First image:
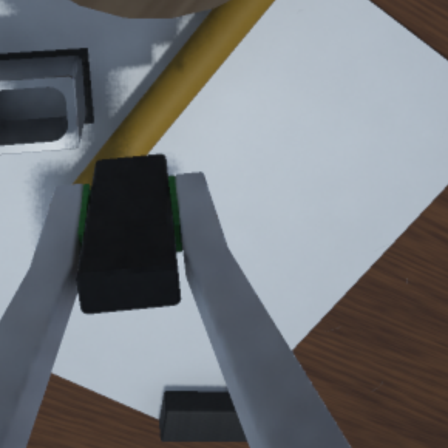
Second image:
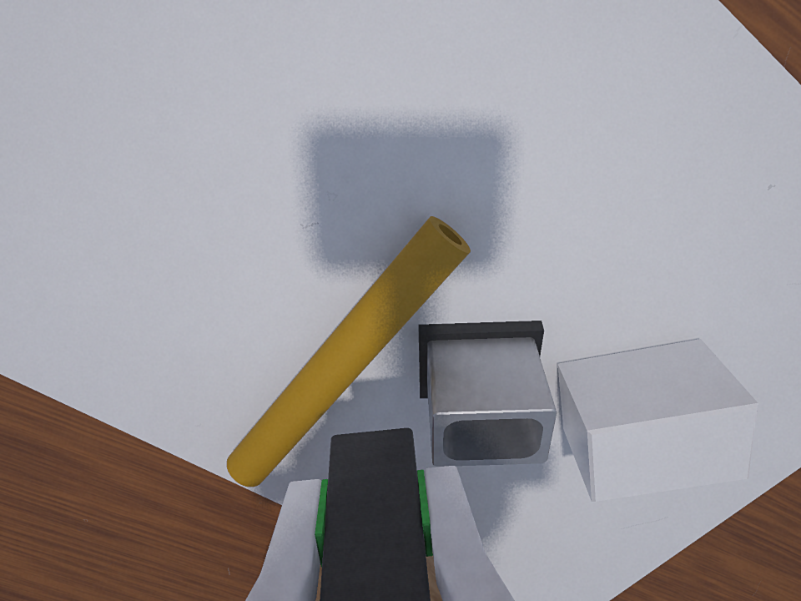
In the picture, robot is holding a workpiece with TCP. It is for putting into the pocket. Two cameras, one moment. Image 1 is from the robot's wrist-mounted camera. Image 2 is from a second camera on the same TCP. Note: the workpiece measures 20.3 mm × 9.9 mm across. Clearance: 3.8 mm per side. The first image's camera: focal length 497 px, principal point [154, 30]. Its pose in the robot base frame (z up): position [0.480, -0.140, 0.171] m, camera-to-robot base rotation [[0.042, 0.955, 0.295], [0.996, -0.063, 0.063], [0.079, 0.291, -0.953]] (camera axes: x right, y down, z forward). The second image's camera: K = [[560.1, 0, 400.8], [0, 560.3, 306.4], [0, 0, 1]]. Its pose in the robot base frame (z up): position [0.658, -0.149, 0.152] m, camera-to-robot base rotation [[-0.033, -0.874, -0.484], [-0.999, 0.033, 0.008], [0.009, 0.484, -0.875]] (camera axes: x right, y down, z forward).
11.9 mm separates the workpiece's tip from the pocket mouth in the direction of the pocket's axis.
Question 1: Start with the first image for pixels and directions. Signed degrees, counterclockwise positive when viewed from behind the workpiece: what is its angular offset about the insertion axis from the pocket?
+3

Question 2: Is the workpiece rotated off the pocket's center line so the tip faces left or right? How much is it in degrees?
1° right

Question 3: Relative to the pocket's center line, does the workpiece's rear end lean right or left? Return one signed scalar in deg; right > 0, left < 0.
-1

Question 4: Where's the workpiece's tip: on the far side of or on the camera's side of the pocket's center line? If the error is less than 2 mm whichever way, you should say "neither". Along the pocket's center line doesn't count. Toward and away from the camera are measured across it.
Far side

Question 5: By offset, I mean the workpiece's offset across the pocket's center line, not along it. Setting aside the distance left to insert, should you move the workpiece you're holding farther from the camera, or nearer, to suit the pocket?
Nearer

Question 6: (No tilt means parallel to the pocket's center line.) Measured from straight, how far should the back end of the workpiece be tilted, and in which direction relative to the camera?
6°, toward the camera
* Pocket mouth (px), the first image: [20, 116]
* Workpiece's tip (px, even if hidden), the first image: [132, 170]
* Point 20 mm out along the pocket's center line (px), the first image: [6, 141]
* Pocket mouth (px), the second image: [492, 440]
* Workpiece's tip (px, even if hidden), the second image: [373, 443]
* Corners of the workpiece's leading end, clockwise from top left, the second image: [333, 435], [409, 427], [411, 451], [338, 459]
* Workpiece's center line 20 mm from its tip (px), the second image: [374, 510]
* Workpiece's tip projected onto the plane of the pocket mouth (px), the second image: [374, 407]
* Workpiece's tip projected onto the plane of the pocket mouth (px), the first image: [131, 154]
